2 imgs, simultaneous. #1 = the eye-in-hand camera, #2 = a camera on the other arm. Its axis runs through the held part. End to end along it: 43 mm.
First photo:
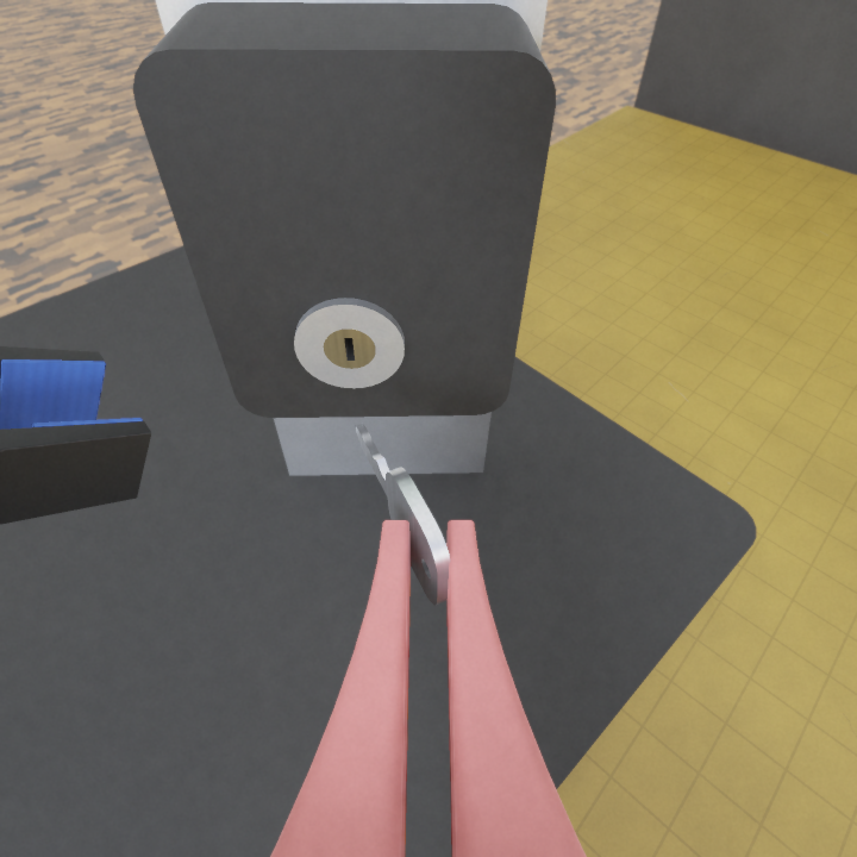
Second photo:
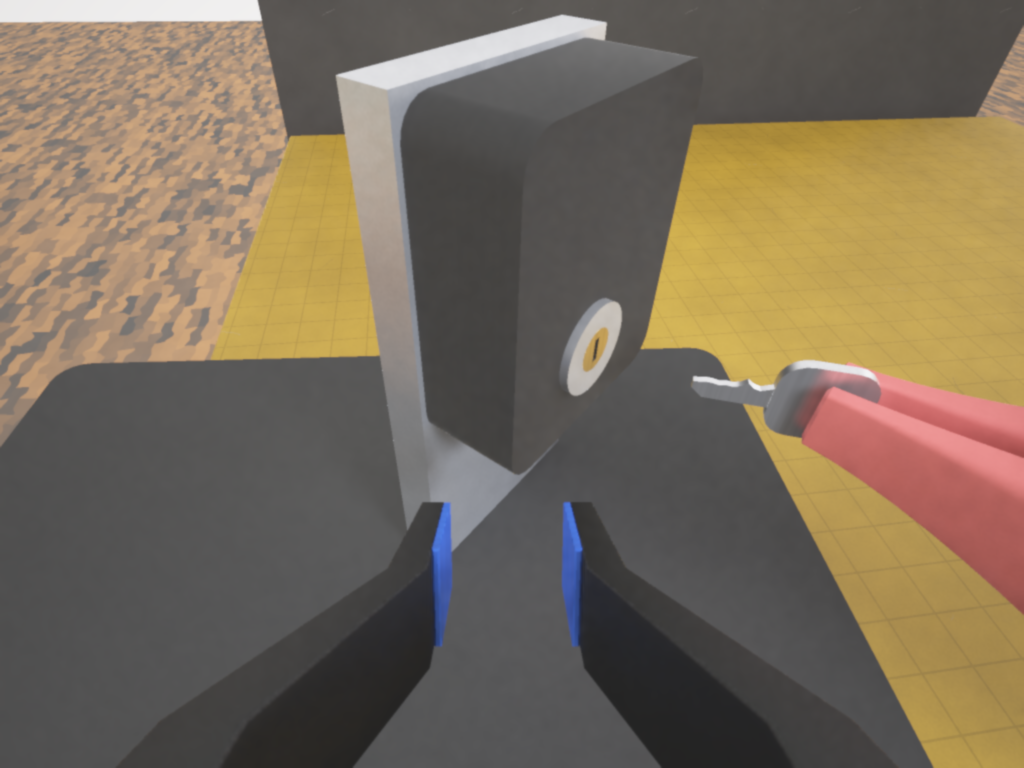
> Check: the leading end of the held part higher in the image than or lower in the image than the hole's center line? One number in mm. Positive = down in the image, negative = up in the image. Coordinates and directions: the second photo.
-2.7

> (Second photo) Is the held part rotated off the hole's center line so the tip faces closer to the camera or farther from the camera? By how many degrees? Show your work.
If it were straight, the held part would be seen about 79° from end-on
It's seen about 98° from end-on
Its tail end leans 98 - 79 = 19° farther from the camera, so its tip points closer to the camera
Answer: 19° closer

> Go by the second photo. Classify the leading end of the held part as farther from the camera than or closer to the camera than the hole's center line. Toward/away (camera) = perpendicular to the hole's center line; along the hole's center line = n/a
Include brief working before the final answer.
The second photo: tip at [692, 382], hole at [595, 349]
The first photo: tip at [359, 427], hole at [349, 349]
Let g be the gap along the axis, d the offset away from the second photo's camera, and s the offset downward in the second photo
s ≈ -2.7 mm
In the second photo it looks 26.5 mm out along the axis: 0.94 g + 0.34 d = 26.5
In the first photo it looks 3.8 mm across the axis (right is positive): 0.86 d - 0.51 s = 3.8
Solving: g = 27.2 mm, d = 2.8 mm
Answer: farther

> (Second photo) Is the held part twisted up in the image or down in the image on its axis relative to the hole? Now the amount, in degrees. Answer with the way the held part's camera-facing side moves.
1° down

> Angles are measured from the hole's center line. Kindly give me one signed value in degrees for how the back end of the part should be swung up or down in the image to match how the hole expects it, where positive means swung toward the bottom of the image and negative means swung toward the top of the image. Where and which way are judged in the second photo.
+15°

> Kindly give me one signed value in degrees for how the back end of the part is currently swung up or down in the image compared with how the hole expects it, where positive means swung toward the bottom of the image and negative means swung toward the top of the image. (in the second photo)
-15°
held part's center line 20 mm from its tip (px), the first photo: [394, 492]
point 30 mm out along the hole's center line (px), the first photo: [341, 437]
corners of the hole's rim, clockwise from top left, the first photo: [344, 337], [352, 337], [355, 360], [347, 360]
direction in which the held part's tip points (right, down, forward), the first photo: [-0.43, -0.68, 0.59]
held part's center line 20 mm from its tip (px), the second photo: [772, 395]
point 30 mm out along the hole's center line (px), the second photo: [696, 395]
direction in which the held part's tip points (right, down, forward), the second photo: [-0.97, -0.17, 0.16]
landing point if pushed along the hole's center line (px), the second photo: [602, 342]
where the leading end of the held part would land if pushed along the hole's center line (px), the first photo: [364, 348]
